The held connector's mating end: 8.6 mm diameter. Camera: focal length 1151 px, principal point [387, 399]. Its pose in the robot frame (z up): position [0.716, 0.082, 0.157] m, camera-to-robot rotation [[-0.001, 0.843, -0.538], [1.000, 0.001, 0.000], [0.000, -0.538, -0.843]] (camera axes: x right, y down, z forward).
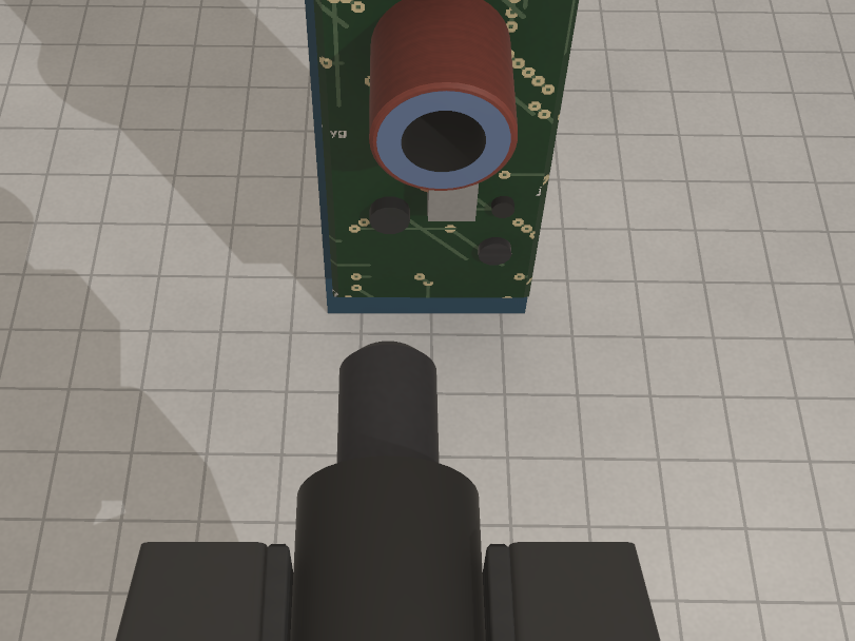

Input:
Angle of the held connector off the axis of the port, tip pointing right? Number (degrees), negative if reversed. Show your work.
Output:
Tip at [387, 360]
20 mm back along its center line: [387, 568]
If it were straight, that would be at [387, 567]
The difference has a component of 0.2 px right
At about 12.56 px/mm, that's 0.2 / 12.56 = 0.0 mm
Its tail end leans asin(0.0 / 20) = 0° that way
=> 0
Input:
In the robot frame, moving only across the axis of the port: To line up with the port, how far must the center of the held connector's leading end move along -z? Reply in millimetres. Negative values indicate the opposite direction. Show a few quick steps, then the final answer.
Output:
Move right ≈ 5.8 mm, along [0.00, 1.00, 0.03]
Move to the far side ≈ 6.0 mm, along [0.00, 0.03, -1.00]
z: 5.8 × 0.03 + 6.0 × -1.0 = -5.8 mm
=> 5.8
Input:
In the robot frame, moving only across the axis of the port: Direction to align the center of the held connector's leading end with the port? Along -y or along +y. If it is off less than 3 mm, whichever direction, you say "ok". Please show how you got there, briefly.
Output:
Move right ≈ 5.8 mm, along [0.00, 1.00, 0.03]
Move to the far side ≈ 6.0 mm, along [0.00, 0.03, -1.00]
y: 5.8 × 1.0 + 6.0 × 0.03 = 6.0 mm
=> +y
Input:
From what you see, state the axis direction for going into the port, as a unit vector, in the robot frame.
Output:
[-1.00, 0.00, 0.00]
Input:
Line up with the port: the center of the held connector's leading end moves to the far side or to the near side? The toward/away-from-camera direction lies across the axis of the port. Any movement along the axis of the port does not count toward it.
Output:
far side
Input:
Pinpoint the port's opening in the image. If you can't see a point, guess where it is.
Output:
[443, 142]
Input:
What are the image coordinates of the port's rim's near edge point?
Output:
[443, 110]
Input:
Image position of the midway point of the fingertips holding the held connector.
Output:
[387, 567]
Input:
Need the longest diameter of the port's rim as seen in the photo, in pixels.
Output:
85 px
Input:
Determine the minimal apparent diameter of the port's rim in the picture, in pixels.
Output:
61 px
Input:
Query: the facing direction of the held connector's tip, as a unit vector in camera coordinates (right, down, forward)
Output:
[0.00, -0.84, 0.54]
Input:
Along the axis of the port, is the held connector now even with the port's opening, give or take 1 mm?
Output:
no
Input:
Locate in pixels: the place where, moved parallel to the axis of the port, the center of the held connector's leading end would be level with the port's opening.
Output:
[388, 101]
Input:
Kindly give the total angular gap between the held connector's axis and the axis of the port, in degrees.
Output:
0°
